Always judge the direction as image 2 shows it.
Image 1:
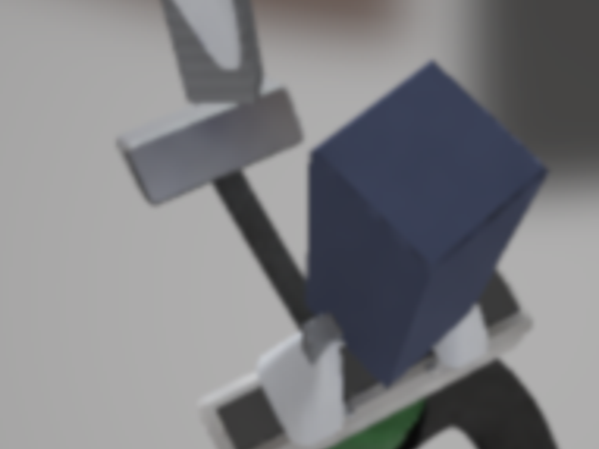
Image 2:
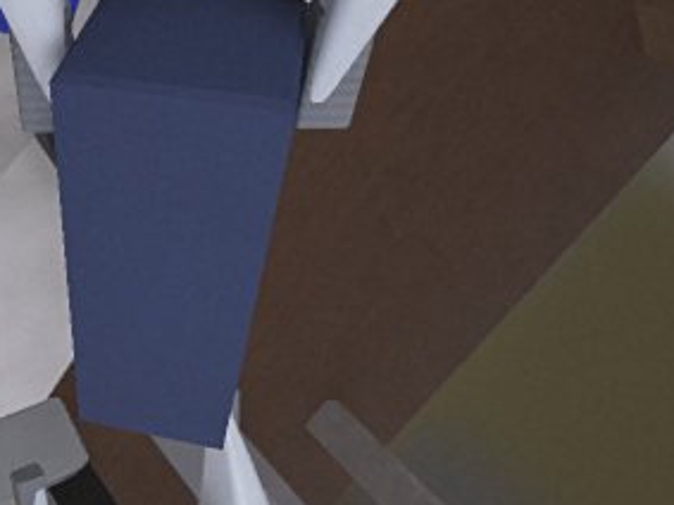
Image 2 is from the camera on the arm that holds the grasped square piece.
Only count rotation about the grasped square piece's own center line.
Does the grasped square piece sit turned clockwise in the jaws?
yes

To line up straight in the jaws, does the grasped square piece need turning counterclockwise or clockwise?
counterclockwise
